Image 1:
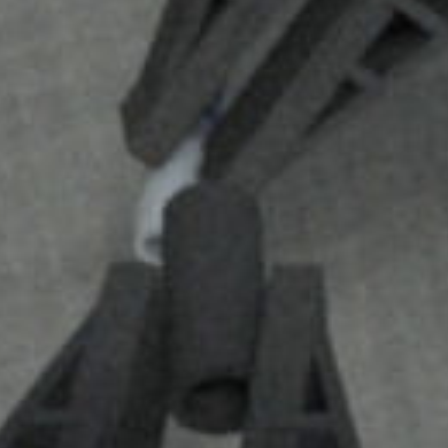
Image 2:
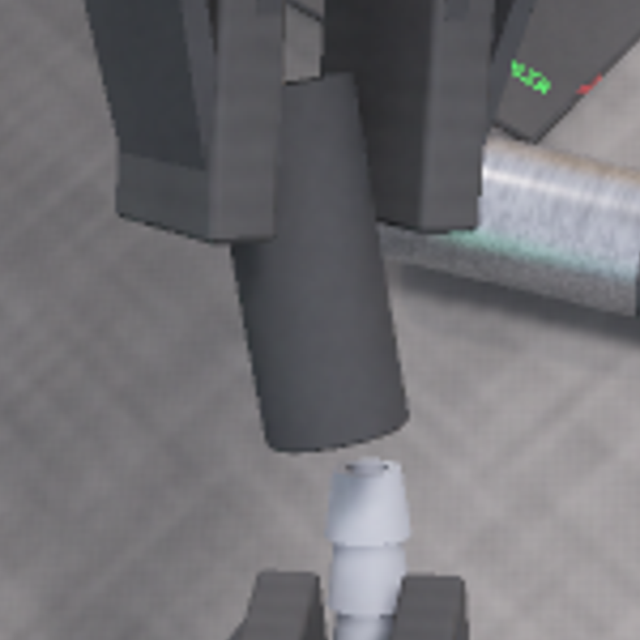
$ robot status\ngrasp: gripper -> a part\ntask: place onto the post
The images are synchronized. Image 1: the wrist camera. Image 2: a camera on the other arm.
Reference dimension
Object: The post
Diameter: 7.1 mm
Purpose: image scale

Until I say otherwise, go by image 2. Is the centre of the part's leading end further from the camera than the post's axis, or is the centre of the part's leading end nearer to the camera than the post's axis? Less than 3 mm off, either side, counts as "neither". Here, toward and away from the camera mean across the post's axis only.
Nearer
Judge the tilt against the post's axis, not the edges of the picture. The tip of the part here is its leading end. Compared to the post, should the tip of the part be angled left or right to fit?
Left.
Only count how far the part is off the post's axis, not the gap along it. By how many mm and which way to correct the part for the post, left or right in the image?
2 mm right
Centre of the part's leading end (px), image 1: (210, 215)
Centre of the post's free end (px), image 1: (157, 246)
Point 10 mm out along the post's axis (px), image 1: (146, 305)
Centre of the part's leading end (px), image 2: (338, 433)
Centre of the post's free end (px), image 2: (366, 467)
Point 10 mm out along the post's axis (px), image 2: (365, 345)
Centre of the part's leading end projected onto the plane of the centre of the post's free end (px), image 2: (339, 506)
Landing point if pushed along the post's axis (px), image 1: (216, 183)
